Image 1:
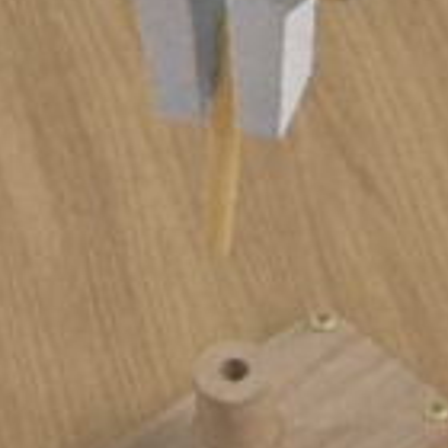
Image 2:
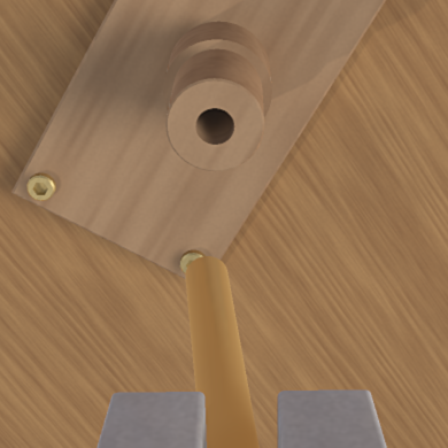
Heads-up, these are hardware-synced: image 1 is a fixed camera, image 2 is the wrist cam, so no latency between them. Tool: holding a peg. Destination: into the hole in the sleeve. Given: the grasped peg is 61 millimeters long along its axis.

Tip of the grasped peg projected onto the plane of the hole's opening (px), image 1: (224,390)
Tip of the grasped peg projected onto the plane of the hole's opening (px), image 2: (214,158)
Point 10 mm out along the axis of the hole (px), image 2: (213,146)
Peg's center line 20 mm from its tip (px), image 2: (217,354)
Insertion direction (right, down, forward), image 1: [0.05, 0.53, 0.85]
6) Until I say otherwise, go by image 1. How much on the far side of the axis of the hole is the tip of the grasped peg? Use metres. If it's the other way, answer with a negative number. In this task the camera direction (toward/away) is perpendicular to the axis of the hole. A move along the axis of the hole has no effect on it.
-0.0060
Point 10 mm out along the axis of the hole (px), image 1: (232,338)
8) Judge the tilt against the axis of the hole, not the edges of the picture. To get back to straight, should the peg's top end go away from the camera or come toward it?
Away
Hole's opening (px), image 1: (234,369)
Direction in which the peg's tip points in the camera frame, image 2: [-0.10, -0.34, 0.94]
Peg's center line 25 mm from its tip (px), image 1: (222,155)
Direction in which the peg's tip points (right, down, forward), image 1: [-0.05, 0.51, 0.86]
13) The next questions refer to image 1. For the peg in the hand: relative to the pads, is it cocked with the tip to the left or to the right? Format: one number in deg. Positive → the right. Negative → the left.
-6
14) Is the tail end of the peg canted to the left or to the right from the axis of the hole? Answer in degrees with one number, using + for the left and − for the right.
-6
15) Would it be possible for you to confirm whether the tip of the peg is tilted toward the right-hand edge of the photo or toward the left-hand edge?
It is tilted toward the left-hand edge.
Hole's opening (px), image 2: (215,126)
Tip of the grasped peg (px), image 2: (206,275)
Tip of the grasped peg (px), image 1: (215,245)
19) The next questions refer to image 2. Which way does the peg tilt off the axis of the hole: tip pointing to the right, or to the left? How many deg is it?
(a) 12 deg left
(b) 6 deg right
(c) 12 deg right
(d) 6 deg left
d
